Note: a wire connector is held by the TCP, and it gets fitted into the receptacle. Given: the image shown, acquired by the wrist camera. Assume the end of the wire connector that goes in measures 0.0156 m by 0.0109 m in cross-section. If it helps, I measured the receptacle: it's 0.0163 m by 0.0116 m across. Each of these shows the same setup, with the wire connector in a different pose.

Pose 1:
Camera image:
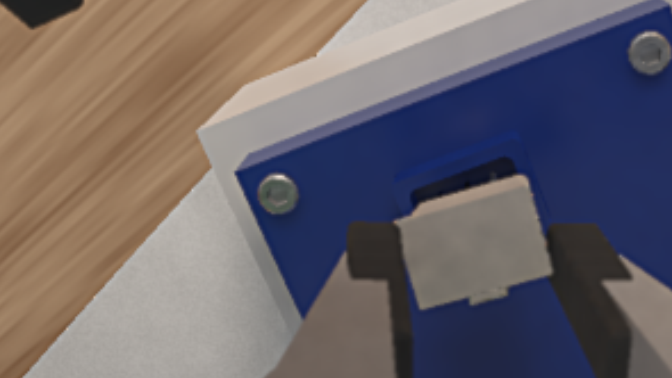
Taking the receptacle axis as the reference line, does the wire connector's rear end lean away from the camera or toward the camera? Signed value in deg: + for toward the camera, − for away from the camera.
9
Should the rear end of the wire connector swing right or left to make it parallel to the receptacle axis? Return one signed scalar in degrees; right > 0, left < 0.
4
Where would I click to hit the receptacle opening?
(472, 208)
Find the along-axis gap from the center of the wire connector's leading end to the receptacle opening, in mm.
11.7

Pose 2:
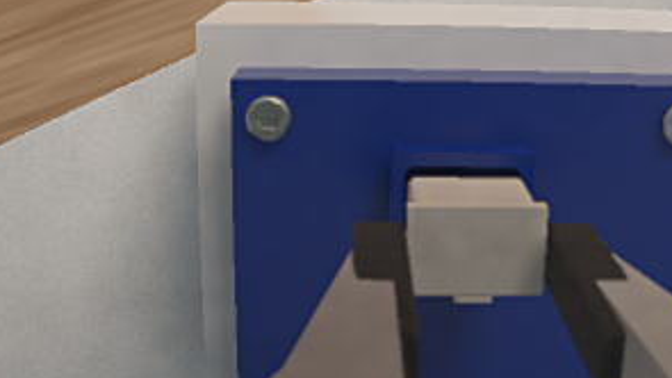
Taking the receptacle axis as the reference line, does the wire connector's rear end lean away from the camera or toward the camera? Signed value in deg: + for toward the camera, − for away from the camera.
0
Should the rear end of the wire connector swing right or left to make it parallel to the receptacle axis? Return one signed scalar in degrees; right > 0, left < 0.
0
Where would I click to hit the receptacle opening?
(461, 206)
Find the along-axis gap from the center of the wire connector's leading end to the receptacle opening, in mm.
4.7

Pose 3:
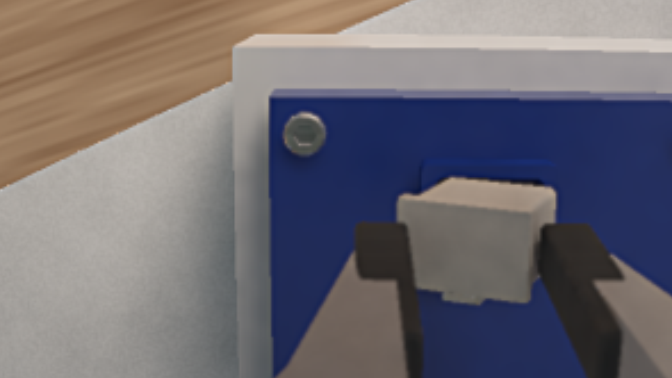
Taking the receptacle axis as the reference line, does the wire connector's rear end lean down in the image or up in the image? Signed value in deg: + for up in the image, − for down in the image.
-1
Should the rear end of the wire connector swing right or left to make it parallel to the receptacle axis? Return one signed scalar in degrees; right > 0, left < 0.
25
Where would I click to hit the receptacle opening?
(489, 216)
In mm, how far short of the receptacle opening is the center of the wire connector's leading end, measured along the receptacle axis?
Unclear when looking along the axis: roughly 6 to 22 mm. A look from the side would settle it.

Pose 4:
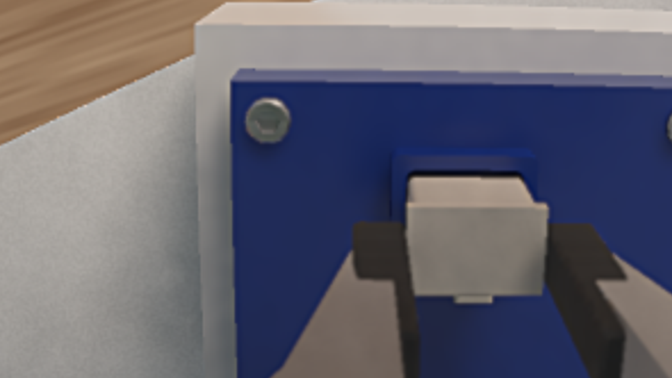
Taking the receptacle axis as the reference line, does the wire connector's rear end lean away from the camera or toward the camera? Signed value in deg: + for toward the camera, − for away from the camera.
0
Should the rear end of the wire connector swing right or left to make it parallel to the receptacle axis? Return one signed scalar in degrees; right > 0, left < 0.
0
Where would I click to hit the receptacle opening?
(464, 210)
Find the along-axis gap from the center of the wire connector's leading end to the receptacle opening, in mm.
2.7

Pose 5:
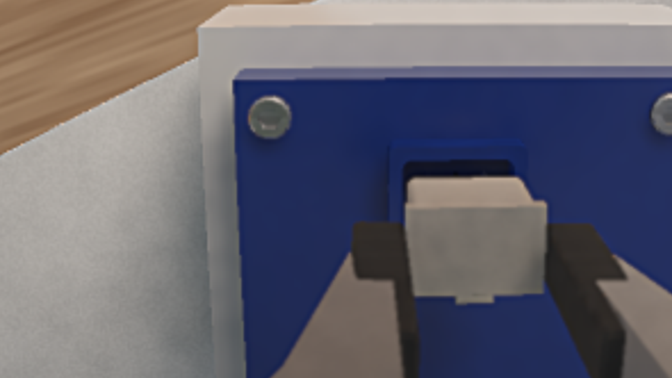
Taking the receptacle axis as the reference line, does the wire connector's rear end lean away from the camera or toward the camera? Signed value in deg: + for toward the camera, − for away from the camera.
0
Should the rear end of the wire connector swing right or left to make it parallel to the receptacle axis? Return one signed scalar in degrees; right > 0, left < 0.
0
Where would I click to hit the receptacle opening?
(458, 198)
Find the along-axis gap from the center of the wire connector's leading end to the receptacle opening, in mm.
10.0

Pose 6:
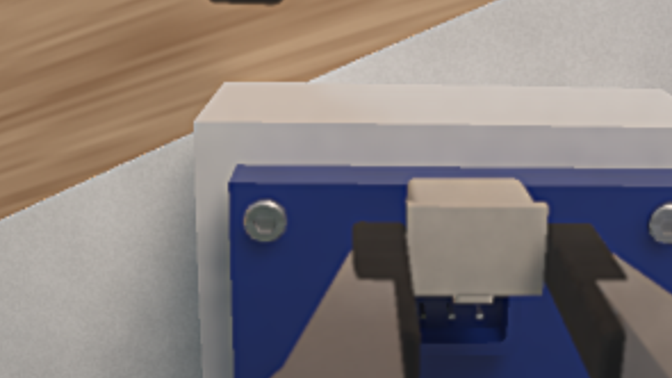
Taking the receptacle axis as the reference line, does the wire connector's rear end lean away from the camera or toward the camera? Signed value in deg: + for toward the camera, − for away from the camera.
0
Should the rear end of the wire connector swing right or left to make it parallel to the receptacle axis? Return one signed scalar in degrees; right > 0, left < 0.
-1
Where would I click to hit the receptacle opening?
(453, 306)
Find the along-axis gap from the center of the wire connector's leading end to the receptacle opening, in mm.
5.2

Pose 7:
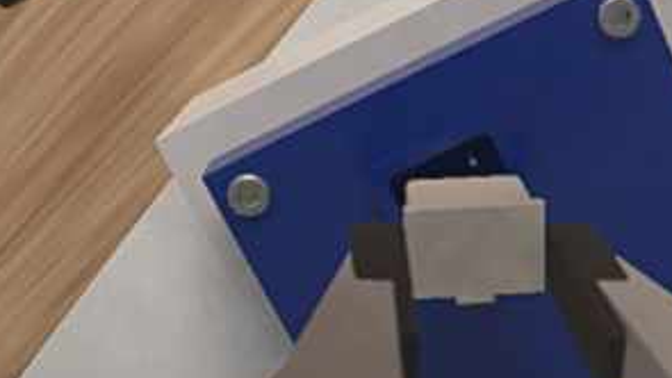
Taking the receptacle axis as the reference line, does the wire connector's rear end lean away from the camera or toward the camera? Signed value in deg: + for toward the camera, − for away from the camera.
0
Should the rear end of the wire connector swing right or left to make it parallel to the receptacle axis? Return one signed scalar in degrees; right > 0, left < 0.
0
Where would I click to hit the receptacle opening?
(453, 190)
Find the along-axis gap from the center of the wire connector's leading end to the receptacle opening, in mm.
7.9

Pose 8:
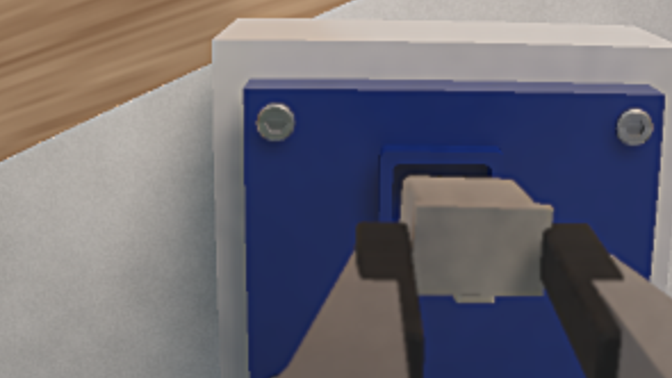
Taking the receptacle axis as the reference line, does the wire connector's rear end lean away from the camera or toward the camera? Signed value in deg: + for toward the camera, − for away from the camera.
-2
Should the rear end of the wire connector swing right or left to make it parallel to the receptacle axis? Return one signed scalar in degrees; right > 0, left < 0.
-6
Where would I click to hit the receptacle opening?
(441, 198)
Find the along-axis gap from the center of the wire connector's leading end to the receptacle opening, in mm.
28.3
